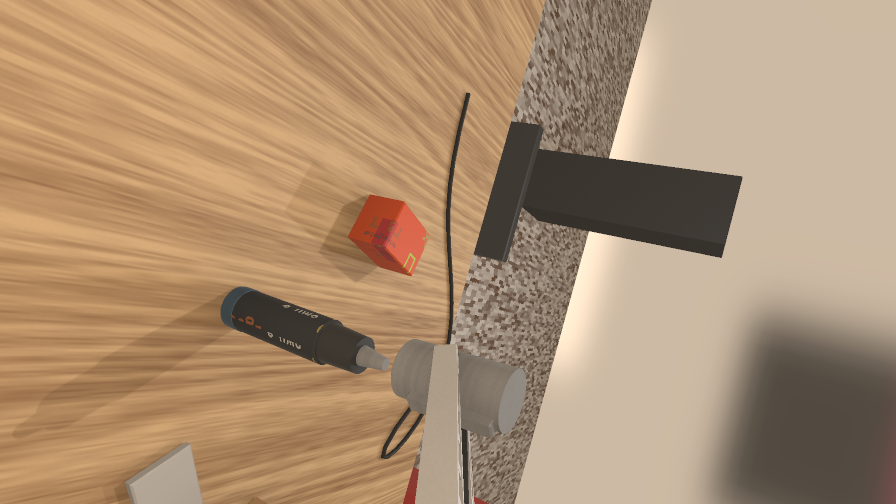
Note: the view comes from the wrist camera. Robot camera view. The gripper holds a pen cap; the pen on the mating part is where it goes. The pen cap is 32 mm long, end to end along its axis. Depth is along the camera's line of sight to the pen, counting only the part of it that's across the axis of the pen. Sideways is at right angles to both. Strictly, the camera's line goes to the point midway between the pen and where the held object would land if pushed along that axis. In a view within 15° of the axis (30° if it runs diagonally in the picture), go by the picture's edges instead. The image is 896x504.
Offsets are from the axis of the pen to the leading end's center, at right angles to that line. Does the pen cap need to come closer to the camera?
No.
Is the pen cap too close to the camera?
Yes.
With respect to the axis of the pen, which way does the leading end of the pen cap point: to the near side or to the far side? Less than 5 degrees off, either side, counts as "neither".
neither
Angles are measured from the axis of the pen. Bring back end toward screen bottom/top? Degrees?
Toward screen bottom, 3°
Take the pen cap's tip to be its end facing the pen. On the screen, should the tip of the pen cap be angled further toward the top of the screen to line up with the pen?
Yes
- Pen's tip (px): (385, 364)
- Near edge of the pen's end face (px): (382, 363)
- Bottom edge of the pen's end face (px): (383, 370)
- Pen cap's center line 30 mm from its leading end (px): (504, 398)
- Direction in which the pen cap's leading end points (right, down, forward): [-0.86, -0.16, 0.49]
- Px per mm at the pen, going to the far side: 1.7
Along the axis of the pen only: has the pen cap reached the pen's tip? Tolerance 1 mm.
No
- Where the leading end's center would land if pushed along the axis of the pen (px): (380, 356)
